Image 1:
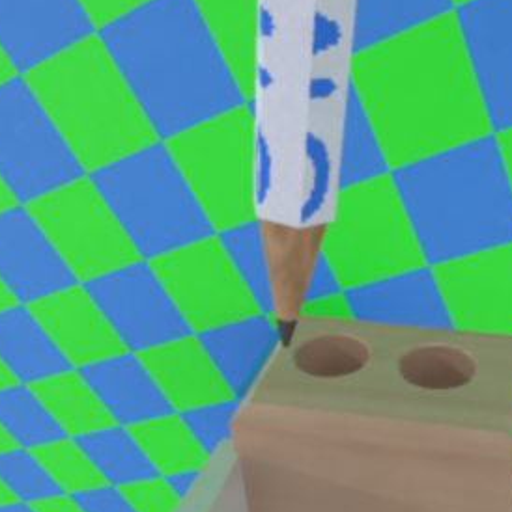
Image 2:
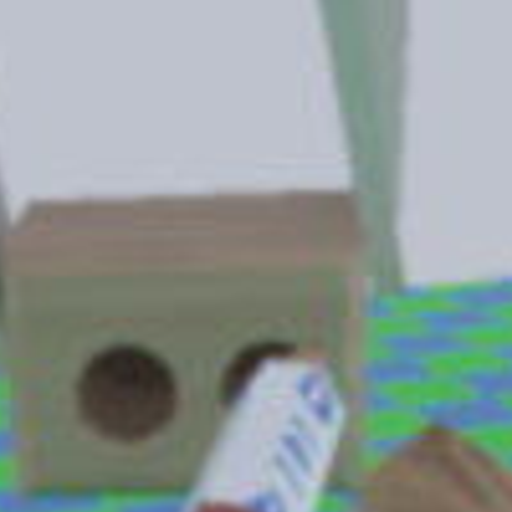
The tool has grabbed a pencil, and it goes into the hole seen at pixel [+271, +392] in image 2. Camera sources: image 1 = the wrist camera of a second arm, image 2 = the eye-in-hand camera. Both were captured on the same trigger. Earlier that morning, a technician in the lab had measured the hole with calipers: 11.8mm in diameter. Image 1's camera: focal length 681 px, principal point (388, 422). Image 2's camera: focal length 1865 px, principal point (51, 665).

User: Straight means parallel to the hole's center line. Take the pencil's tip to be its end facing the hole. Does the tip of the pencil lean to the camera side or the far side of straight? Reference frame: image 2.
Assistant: It leans to the camera side, by 2°.

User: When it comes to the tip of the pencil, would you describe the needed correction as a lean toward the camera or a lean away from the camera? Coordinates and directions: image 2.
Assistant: Away

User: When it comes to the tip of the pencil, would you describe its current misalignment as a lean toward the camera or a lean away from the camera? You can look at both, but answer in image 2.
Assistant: Toward

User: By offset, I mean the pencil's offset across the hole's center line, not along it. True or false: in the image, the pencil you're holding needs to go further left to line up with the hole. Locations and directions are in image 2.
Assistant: True

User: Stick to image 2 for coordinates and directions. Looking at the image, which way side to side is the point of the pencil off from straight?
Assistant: Right

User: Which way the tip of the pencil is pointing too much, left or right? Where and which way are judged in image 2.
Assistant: It points too much to the right.

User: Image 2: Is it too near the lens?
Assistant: Yes

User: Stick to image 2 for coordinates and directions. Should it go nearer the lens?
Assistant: No
